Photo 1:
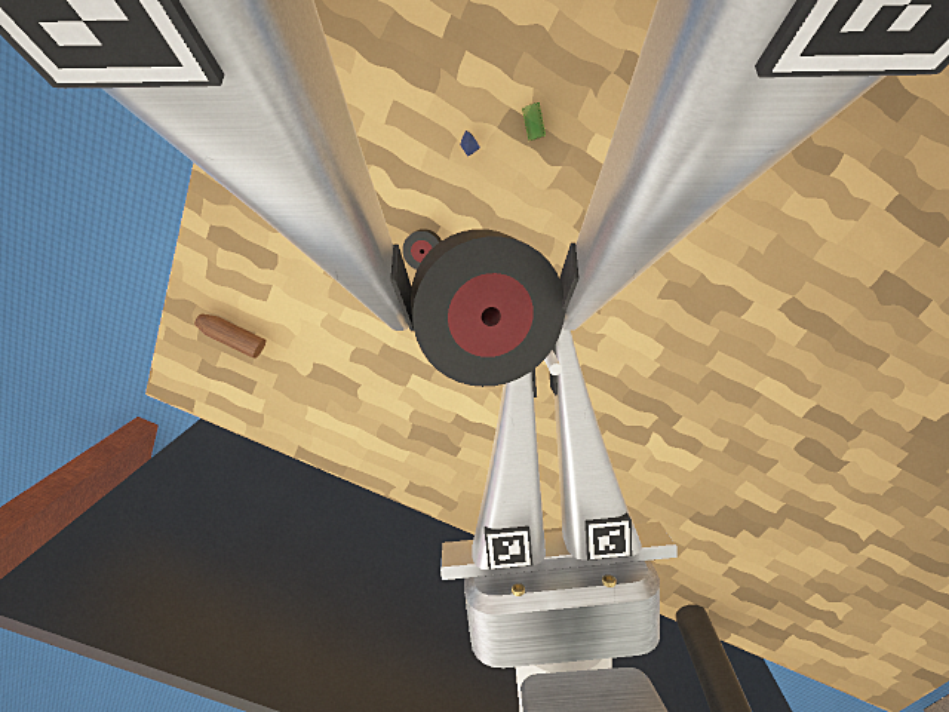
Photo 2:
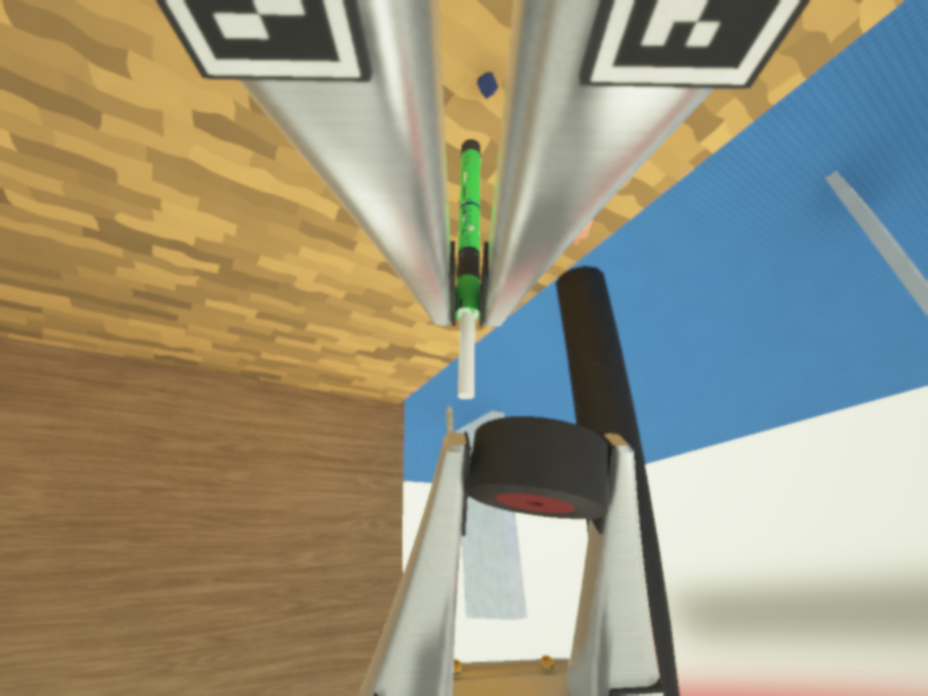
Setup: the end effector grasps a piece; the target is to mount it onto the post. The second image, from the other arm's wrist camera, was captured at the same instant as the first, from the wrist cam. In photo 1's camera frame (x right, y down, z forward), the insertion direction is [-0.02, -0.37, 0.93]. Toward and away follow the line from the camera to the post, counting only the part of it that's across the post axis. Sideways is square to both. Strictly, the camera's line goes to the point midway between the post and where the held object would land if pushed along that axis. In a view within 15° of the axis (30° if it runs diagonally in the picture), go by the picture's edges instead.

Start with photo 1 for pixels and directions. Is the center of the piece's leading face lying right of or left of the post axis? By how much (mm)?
13.6 mm left

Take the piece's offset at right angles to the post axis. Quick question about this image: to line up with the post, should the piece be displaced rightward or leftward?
It should be displaced rightward.

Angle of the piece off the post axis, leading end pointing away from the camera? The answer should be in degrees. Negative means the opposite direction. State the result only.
-3

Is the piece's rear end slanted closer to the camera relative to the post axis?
no

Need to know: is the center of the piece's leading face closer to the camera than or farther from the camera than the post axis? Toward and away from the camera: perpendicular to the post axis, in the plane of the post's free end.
closer

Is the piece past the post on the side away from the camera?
No

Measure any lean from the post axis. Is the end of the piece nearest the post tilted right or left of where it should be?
left

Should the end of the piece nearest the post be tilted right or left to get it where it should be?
right
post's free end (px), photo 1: (555, 369)
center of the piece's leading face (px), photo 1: (478, 298)
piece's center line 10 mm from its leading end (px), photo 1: (485, 308)
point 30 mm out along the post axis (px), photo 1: (582, 421)
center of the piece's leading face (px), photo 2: (538, 440)
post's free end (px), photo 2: (466, 396)
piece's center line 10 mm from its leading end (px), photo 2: (536, 475)
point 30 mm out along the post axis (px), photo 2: (463, 536)
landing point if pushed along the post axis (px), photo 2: (538, 431)
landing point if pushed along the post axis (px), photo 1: (477, 295)

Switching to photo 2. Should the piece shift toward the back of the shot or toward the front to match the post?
Toward the front
